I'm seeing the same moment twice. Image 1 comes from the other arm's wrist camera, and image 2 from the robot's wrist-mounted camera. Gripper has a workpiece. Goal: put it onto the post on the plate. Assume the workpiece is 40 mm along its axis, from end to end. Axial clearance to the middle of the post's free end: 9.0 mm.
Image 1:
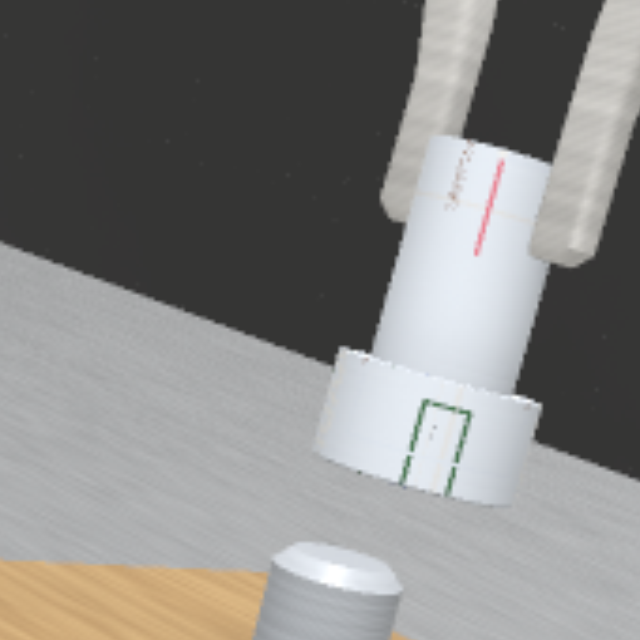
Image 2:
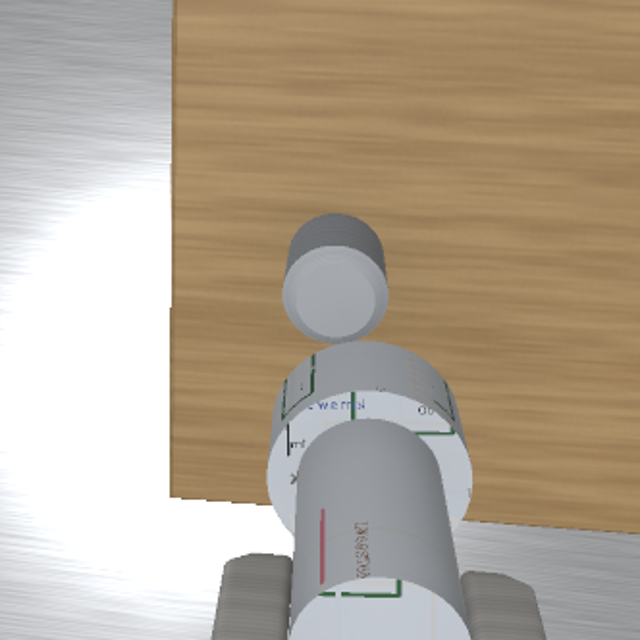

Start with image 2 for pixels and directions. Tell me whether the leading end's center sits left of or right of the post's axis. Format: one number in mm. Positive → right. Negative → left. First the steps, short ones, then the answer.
Leading end at (365, 423), post at (335, 300)
Gap along the axis ≈ 9.0 mm
Pushed straight on, it lands at (363, 391)
Its miss has a component of 27.0 px right
Scale that way ≈ 6.91 px/mm
Offset = 27.0 / 6.91 = 3.9 mm
=> 3.9
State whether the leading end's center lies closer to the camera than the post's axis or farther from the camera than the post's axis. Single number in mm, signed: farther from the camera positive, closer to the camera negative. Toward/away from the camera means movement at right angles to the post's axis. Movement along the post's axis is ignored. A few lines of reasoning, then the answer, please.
Image 2: leading end at (365, 423), post at (335, 300)
Image 1: leading end at (412, 479), post at (342, 557)
Let g be the gap along the axis, d the offset away from image 2's camera, and s the offset to the right in image 2
s ≈ 3.9 mm
In image 2 it looks 16.6 mm out along the axis: 0.39 g + 0.92 d - 0.03 s = 16.6
In image 1 it looks 11.3 mm out along the axis: 0.98 g + 0.14 d + 0.11 s = 11.3
Solving: g = 9.0 mm, d = 14.3 mm
=> 14.3
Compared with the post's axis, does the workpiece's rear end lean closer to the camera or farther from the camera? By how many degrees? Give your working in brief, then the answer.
If it were straight, the workpiece would be seen about 30° from end-on
It's seen about 32° from end-on
Its rear end leans 32 - 30 = 2° farther from the camera, so its leading end points closer to the camera
=> 2° farther
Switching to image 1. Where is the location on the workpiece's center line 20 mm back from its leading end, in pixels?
(457, 320)
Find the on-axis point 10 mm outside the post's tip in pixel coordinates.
(363, 473)
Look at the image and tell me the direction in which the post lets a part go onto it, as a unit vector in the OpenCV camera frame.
[-0.26, 0.96, 0.14]
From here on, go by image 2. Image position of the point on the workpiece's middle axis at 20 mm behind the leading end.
(371, 517)
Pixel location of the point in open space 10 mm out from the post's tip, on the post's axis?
(334, 330)
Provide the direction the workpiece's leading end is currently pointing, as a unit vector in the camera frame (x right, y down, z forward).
[0.08, -0.27, 0.96]
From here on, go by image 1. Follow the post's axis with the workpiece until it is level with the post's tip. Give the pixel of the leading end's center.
(394, 549)
